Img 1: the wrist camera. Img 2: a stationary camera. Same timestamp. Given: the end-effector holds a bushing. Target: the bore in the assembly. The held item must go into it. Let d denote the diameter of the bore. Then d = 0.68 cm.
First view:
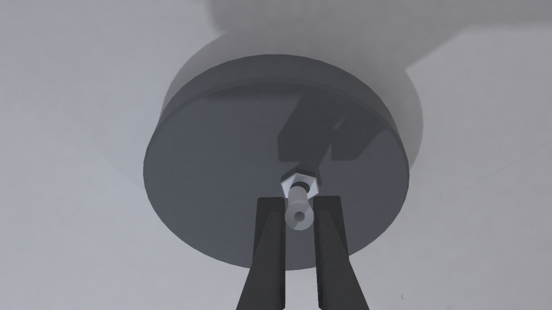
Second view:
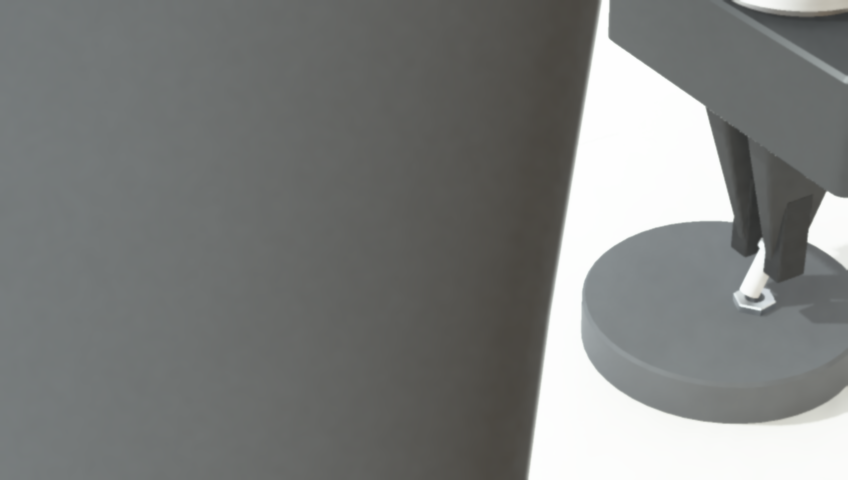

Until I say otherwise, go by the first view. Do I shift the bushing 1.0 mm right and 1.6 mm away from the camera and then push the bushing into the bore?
No. That move goes the wrong way. Tilt the bushing's rear end 25° away from the camera, pivoting on its tip. Move the bushing 1.0 mm right and 1.6 mm toward the camera. Then guide it straight in.
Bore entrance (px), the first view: [300, 188]
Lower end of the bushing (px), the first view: [297, 195]
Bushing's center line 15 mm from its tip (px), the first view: [299, 212]
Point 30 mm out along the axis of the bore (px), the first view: [302, 262]
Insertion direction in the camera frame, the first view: [0.02, -0.63, 0.77]
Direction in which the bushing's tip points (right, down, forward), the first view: [0.01, -0.25, 0.97]
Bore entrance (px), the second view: [754, 296]
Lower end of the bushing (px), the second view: [749, 292]
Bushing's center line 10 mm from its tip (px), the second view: [762, 267]
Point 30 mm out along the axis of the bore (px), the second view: [762, 220]
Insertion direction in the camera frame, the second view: [0.03, 0.83, 0.56]
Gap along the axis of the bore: 1.5 mm
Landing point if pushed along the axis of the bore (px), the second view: [748, 296]
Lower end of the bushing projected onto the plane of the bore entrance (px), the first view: [297, 192]
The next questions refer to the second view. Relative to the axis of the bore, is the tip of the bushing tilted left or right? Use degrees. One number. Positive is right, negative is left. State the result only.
-19
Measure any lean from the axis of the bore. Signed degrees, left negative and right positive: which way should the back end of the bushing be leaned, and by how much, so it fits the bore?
-19°
